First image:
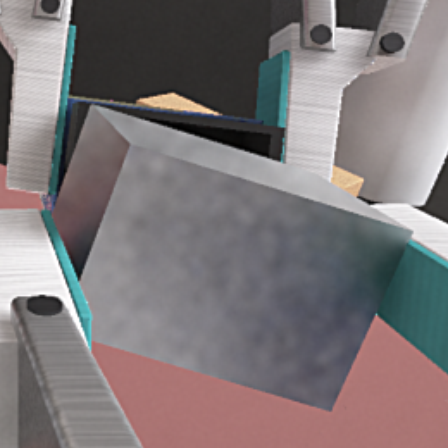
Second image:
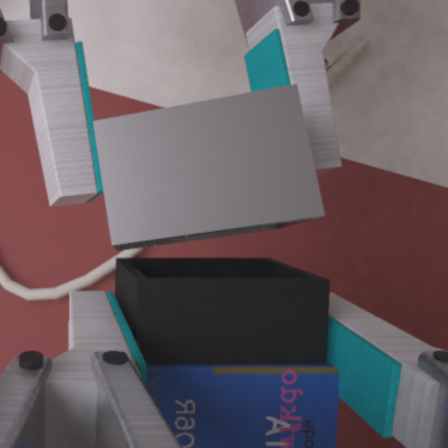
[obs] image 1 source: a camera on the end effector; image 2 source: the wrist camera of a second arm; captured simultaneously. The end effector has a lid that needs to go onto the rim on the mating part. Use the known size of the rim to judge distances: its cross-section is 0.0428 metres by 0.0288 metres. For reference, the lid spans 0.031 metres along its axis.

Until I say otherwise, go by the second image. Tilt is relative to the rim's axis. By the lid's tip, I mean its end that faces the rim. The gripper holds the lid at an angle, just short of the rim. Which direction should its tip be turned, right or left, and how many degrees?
Left, 11.1 degrees

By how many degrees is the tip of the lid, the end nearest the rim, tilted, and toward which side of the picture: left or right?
11.1° to the right

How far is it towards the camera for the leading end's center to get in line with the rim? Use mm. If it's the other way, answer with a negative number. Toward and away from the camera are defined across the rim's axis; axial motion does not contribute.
5.9

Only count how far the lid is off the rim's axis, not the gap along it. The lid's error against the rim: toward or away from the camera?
Away

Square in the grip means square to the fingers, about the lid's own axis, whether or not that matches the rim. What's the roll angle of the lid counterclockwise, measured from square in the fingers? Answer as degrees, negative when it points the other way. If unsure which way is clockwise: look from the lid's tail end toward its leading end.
-18.4

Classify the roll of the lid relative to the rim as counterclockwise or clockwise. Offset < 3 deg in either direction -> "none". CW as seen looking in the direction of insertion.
clockwise

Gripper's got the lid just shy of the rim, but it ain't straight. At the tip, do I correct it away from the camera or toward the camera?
Away

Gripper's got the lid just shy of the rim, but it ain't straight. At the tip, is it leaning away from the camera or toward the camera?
Toward
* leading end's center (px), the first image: [173, 213]
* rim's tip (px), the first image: [172, 181]
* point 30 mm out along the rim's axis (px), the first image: [208, 195]
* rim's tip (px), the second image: [210, 267]
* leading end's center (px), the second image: [204, 236]
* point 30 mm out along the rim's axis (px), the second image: [213, 146]
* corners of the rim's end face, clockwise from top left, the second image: [115, 257], [268, 257], [330, 279], [137, 279]
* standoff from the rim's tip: 7.0 mm
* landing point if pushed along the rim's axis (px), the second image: [203, 263]
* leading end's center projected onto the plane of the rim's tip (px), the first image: [166, 209]
